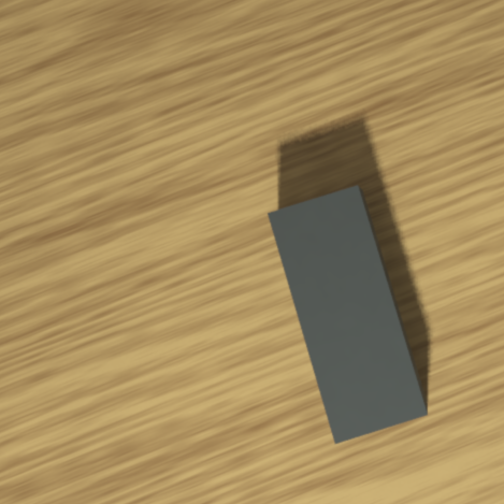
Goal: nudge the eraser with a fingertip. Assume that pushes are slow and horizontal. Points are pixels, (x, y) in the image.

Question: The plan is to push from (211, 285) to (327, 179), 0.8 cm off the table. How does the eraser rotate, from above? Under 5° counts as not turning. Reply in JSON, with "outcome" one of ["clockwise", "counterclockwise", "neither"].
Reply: {"outcome": "clockwise"}
